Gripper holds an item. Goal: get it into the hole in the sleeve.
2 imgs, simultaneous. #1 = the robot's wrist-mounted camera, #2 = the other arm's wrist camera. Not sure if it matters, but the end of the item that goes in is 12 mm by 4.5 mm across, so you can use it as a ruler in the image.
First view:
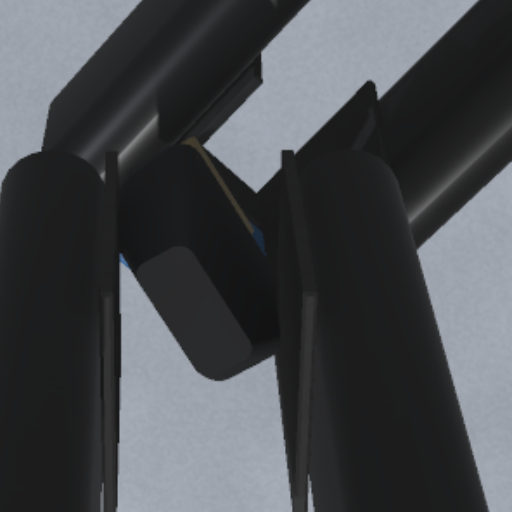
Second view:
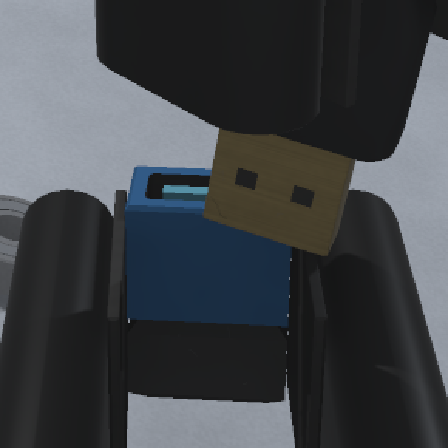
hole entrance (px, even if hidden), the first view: (188, 272)
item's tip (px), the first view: (205, 192)
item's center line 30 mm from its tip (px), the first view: (194, 309)
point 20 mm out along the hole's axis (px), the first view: (192, 379)
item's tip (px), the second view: (270, 226)
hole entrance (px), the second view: (211, 188)
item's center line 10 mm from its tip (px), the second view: (290, 135)
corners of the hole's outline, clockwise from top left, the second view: (149, 172), (276, 178), (275, 204), (144, 198)
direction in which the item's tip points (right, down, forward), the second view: [-0.14, 0.82, 0.56]
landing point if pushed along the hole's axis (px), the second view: (269, 236)
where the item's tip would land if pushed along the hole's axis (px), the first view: (205, 187)
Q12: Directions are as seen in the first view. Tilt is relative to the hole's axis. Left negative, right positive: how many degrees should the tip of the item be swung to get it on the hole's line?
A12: -3°
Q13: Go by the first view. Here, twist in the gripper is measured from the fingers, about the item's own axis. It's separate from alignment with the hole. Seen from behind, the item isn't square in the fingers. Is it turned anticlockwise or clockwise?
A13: anticlockwise
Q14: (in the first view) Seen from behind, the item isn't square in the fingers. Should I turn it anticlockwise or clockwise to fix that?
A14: clockwise
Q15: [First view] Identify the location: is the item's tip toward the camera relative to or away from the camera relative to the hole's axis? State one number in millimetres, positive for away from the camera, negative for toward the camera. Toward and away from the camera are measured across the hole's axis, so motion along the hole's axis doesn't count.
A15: -10.2
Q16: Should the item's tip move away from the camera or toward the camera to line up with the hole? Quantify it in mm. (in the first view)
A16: away, 10.2 mm
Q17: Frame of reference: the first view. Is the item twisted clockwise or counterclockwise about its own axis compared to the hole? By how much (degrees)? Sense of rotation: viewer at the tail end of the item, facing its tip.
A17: clockwise, 14 degrees
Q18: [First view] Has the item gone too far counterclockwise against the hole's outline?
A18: No
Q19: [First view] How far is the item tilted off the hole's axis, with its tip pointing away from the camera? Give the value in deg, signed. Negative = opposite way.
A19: 9
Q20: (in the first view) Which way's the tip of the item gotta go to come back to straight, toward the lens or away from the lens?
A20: Toward
